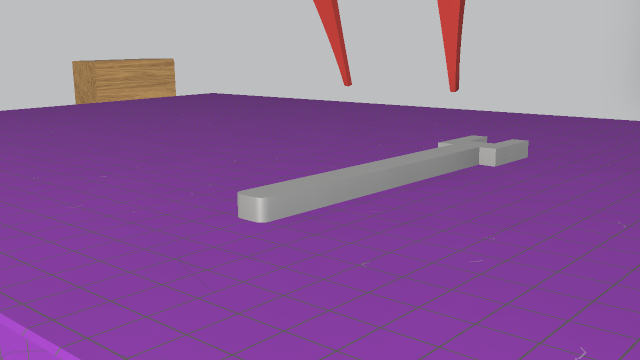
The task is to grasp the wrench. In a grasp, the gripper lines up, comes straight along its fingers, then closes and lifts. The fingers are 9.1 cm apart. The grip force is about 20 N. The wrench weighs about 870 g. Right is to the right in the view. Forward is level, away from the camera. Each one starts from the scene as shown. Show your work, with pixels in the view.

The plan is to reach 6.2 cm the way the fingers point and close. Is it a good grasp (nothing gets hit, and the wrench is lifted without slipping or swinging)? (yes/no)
Open fingertips: [364, 161] and [463, 177]
Their height above the table: 0.5 cm
Way in: clear.
The fingers overlap it by 1.0 cm from their tips.
Width at the pads: 2.4 cm
Once gripped, the pads press on it head-on.
Weight: about 870 g
Center of mass: [411, 167]
The pads can hold that.
Answer: yes

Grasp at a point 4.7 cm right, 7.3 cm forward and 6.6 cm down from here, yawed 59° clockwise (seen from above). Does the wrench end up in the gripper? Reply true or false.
Open fingertips: [438, 172] and [448, 153]
Their height above the table: -0.1 cm
Way in: a finger hits the wrench at [431, 153].
Answer: false

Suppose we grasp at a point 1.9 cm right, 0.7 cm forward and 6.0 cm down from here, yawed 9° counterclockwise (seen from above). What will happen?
Open fingertips: [368, 164] and [479, 177]
Their height above the table: 0.5 cm
Way in: clear.
The fingers overlap it by 1.0 cm from their tips.
Width at the pads: 2.4 cm
Once gripped, the pads press on it about 5° from head-on.
Weight: about 870 g
Center of mass: [411, 167]
The pads can hold that.
Answer: It's held firmly, and lifts cleanly.

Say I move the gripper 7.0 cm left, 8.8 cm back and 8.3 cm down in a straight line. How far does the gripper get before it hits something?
Path of the gripper's tip: [397, 88] to [294, 240]
Height above the table: 6.5 cm to -1.8 cm
After 11.0 cm, a finger hits the table at [269, 193].
Answer: About 11.0 cm

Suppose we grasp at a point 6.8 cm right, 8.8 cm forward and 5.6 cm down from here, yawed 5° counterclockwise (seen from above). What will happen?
Open fingertips: [419, 142] and [517, 152]
Their height above the table: 0.9 cm
Way in: clear.
The fingers overlap it by 0.6 cm from their tips.
Width at the pads: 5.2 cm
Once gripped, the pads press on it head-on.
Weight: about 870 g
Center of mass: [411, 167]
That's more twist than the pads can resist.
Answer: It swings in the fingers, since they grip too far from its center of mass.

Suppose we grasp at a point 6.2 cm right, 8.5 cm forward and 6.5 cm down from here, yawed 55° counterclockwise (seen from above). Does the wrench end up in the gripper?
Open fingertips: [407, 160] and [510, 156]
Their height above the table: 0.0 cm
Way in: a finger hits the wrench at [514, 140].
Answer: No.
